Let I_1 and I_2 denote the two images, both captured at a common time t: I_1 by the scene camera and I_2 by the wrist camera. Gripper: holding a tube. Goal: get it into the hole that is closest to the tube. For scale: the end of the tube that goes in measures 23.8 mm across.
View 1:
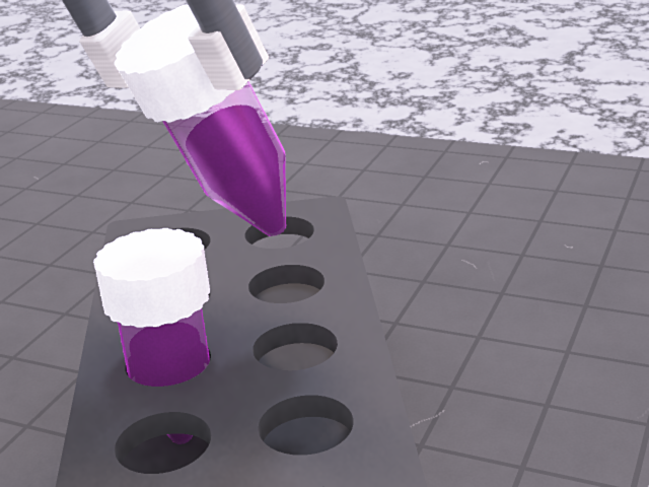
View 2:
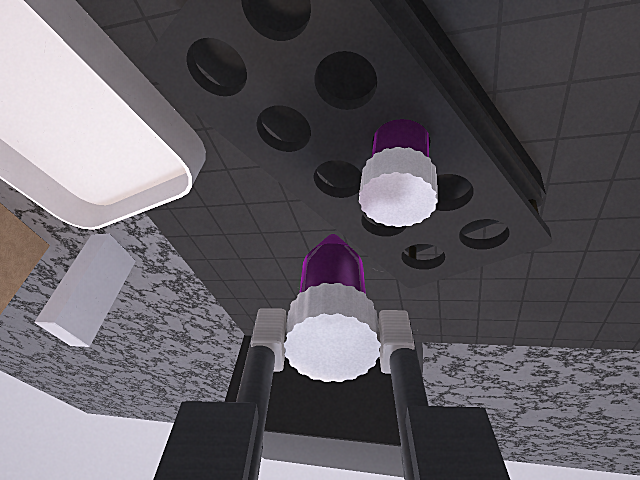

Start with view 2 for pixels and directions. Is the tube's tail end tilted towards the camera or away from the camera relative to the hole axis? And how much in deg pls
Towards, 20°
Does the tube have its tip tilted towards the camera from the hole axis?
No
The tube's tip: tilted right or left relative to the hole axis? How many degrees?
Left, 5°
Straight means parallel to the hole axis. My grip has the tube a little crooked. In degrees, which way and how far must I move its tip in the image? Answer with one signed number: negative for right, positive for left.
-5°
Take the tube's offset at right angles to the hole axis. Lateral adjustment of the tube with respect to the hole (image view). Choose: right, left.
Left
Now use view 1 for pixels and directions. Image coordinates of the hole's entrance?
(295, 345)
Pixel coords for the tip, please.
(276, 229)
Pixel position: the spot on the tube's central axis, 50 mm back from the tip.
(195, 82)
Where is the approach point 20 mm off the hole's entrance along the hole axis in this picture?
(288, 286)
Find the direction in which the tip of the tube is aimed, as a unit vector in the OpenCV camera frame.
[0.37, 0.71, 0.59]
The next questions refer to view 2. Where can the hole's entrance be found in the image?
(338, 179)
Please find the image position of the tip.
(333, 239)
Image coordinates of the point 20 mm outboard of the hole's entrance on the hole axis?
(332, 209)
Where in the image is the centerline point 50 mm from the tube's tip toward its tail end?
(332, 319)
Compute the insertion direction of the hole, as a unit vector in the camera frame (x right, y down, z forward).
[0.16, -0.77, 0.61]
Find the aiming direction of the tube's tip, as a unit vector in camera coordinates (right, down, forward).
[0.03, -0.53, 0.85]
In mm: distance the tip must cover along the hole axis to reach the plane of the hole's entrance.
37.5 mm
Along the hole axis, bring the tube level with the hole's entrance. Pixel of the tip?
(343, 180)
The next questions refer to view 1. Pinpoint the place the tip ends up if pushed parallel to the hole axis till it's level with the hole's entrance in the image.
(288, 342)
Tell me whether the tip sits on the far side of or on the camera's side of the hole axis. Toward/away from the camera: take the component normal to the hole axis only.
Far side
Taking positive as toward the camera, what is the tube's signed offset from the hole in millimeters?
-2.0 mm
